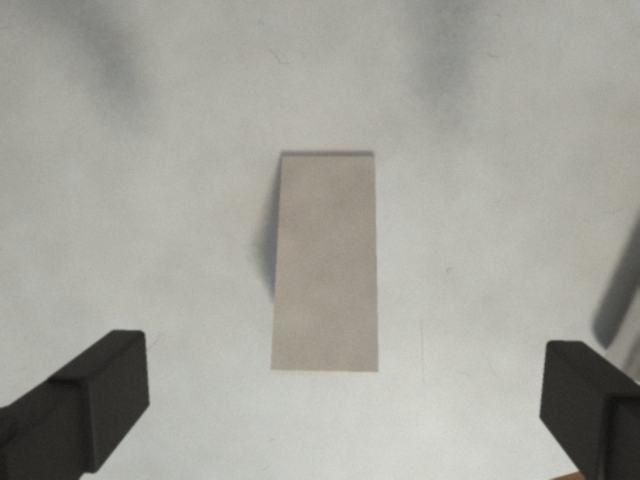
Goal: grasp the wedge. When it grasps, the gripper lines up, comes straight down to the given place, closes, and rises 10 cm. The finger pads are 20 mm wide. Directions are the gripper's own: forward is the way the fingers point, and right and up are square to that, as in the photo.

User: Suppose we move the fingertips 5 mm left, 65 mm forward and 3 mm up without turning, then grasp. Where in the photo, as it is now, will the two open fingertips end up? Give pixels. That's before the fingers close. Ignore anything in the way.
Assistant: (200, 292) and (463, 297)

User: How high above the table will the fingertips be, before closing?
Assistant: 33 mm

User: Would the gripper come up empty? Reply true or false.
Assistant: false

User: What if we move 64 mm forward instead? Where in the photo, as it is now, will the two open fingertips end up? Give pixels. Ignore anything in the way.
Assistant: (211, 300) and (474, 305)

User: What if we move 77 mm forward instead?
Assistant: (220, 291) and (466, 296)

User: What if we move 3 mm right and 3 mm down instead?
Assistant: (159, 380) and (552, 392)

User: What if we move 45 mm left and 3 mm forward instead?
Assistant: (1, 360) and (372, 370)

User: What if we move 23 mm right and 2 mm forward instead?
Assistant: (229, 368) and (624, 379)

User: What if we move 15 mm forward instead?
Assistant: (168, 347) and (520, 356)

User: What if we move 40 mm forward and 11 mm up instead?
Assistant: (192, 290) and (496, 296)
